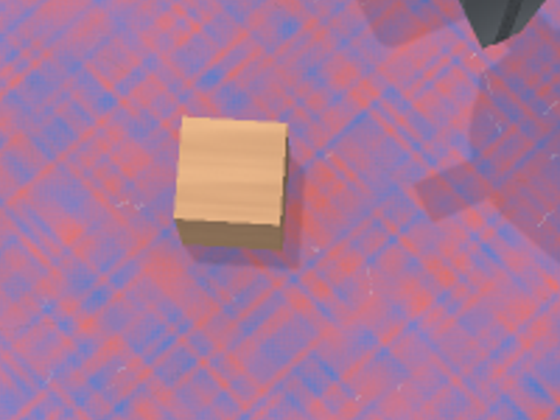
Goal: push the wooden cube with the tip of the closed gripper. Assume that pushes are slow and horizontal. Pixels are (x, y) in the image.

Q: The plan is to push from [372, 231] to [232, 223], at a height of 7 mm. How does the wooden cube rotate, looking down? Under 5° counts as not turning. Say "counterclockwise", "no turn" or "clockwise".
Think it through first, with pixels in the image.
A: In the image, it goes mostly left.
The center of mass is at [233, 185]. Projected to the push's height, it's at [235, 193].
The push's line passes below the center of mass.
Pushing left, below the center of mass, turns it clockwise.
Answer: clockwise
